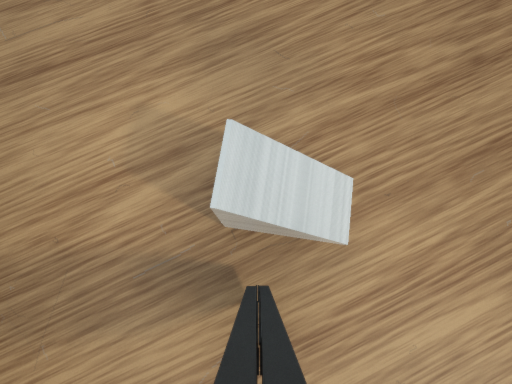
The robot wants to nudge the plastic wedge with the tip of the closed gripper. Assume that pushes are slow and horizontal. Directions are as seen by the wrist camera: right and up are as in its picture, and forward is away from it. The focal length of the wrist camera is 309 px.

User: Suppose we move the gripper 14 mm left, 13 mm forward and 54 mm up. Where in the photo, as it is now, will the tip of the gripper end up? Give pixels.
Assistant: (228, 174)

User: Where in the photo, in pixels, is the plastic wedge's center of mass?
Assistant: (273, 192)

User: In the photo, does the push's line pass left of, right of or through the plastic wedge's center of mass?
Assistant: Left of it

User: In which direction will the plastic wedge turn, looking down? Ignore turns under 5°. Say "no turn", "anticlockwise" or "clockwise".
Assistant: clockwise
